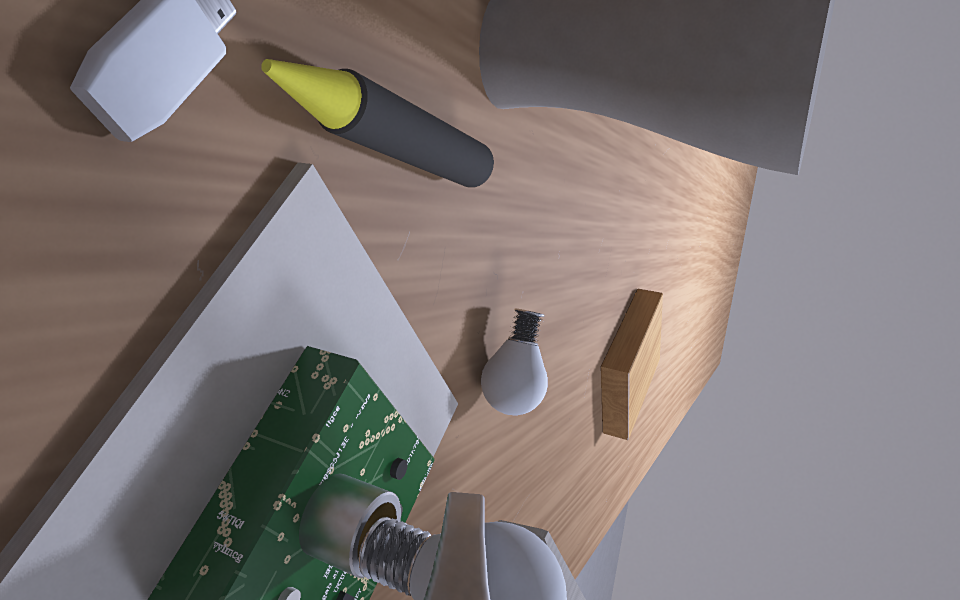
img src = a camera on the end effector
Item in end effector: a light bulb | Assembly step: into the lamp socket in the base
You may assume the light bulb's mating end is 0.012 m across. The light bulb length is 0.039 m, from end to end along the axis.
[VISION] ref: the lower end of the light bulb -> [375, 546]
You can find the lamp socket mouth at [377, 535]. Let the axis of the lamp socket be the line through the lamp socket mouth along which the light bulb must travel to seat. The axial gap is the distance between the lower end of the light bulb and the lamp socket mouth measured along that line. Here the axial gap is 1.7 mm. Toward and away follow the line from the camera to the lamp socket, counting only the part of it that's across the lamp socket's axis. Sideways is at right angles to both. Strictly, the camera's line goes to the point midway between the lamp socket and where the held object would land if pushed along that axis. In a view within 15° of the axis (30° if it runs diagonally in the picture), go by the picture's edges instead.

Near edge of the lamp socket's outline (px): [363, 528]
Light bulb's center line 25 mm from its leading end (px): [488, 591]
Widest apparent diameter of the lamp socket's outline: 71 px
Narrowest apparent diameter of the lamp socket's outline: 31 px
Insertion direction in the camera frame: [-0.89, -0.18, 0.43]
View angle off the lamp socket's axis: 62°
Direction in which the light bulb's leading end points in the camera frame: [-0.89, -0.16, 0.43]
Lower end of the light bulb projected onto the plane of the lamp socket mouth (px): [368, 543]
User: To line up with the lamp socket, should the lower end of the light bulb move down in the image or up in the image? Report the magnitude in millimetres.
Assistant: Up, 2.0 mm
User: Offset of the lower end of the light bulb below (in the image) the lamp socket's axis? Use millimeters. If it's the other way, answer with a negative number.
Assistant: 2.0
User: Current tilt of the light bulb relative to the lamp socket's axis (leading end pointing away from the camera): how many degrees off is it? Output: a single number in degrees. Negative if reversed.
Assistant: 1
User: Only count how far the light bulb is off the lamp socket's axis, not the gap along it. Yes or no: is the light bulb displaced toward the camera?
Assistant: Yes
